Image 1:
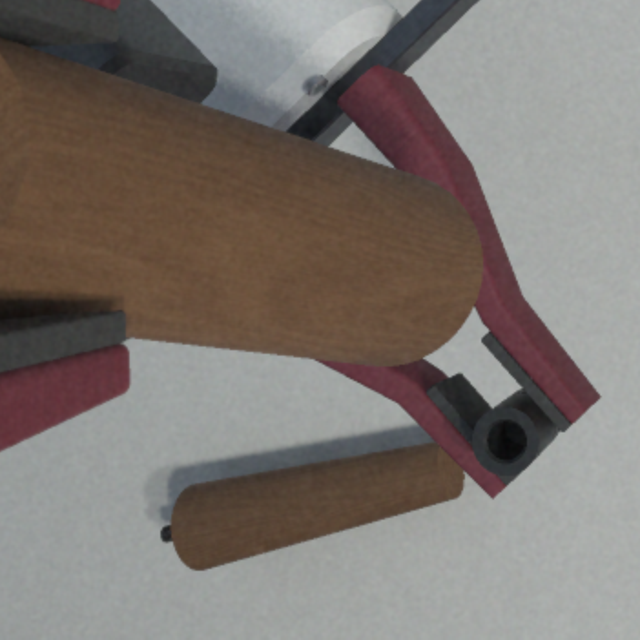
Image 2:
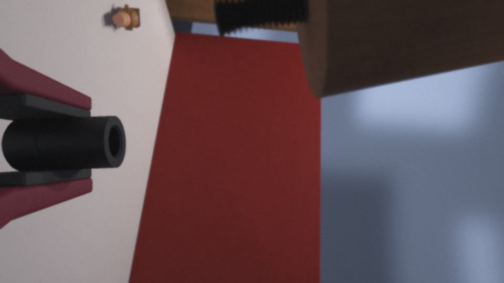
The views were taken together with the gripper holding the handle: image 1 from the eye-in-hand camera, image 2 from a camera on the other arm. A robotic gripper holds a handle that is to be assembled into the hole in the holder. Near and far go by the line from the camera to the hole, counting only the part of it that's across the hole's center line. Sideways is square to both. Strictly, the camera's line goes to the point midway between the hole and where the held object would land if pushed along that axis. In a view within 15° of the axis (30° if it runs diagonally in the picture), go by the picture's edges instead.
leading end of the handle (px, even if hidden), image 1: (416, 274)
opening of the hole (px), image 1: (505, 441)
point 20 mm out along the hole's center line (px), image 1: (476, 466)
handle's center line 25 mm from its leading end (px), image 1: (362, 262)
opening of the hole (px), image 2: (116, 141)
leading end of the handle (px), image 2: (216, 18)
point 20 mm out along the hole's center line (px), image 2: (196, 139)
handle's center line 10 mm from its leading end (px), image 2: (279, 8)
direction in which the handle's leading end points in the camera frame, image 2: [-0.99, 0.14, 0.06]
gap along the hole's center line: 29 mm
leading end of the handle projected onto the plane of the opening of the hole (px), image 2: (34, 23)
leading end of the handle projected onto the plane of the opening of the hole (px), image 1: (465, 264)
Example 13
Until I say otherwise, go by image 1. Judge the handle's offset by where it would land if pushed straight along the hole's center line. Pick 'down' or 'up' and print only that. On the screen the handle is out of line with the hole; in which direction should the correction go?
down
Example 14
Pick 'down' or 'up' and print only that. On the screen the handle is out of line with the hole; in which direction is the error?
up
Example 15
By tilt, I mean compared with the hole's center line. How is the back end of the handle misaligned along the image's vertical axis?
Tilted up
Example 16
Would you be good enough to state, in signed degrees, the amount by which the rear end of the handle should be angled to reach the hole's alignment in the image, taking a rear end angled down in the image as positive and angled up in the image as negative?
+6.5°
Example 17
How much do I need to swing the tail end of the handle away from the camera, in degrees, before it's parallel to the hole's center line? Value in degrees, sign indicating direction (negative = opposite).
4.4
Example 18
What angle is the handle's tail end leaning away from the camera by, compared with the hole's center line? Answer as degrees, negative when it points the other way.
-4.4
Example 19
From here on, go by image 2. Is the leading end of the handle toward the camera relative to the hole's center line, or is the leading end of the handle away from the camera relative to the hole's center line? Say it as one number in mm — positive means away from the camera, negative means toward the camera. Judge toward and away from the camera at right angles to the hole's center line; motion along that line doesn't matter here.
-26
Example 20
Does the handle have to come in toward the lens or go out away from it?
out
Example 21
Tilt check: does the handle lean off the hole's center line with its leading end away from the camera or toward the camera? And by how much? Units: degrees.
3.7 deg away
